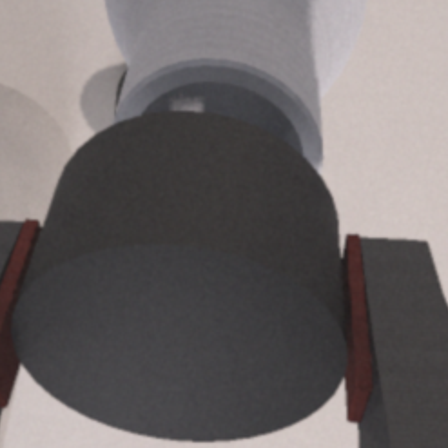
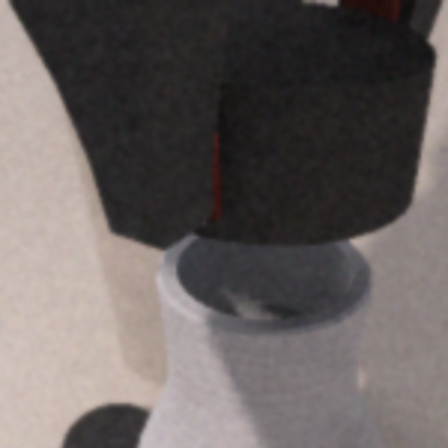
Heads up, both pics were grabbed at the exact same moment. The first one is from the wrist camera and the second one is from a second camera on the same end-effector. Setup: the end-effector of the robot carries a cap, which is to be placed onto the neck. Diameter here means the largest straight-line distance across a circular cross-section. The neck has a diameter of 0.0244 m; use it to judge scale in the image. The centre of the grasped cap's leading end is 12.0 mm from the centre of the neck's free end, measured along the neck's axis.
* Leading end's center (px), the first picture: [198, 235]
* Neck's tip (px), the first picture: [217, 163]
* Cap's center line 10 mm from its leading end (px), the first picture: [189, 309]
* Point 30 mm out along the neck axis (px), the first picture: [193, 380]
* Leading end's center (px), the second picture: [271, 174]
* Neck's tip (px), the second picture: [264, 265]
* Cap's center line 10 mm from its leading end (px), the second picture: [272, 91]
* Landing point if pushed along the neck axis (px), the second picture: [270, 261]
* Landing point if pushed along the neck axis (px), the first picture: [207, 163]

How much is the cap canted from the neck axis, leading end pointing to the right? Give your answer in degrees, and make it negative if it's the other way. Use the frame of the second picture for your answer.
0

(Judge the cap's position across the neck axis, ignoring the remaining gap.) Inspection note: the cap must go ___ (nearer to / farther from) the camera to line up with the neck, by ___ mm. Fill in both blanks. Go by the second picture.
Nearer to, 1 mm

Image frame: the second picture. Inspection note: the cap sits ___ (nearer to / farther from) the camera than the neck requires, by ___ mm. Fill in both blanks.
Farther from, 1 mm
